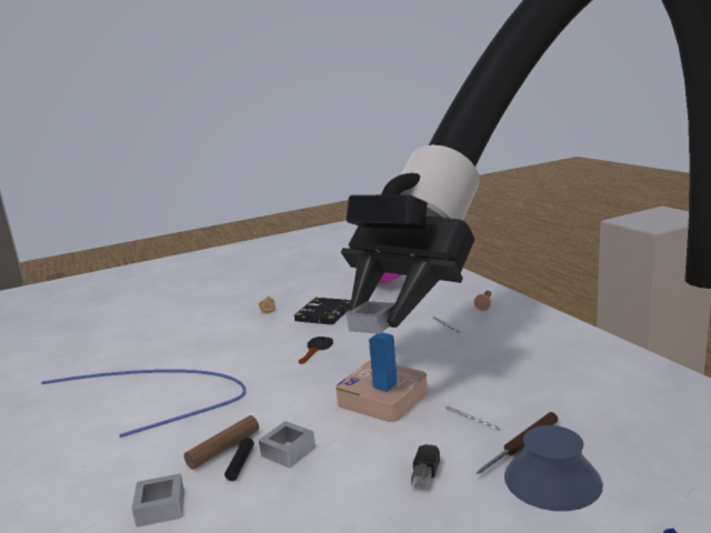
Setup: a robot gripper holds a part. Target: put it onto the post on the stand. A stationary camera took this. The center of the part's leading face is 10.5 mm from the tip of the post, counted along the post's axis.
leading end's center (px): (374, 325)
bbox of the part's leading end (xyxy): [348, 317, 400, 334]
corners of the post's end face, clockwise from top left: (371, 336), (379, 331), (390, 334), (383, 339)
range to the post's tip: 54.1 cm
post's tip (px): (381, 335)
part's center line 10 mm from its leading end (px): (372, 314)
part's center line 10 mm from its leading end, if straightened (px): (373, 314)

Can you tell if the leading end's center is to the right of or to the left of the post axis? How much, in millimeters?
left, 5.0 mm

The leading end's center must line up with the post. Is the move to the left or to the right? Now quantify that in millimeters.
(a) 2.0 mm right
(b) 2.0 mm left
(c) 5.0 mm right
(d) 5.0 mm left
c

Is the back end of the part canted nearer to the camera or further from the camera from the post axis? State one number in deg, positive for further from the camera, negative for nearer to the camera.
3
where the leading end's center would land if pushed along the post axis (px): (375, 336)
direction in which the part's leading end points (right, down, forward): [0.17, 0.95, 0.26]
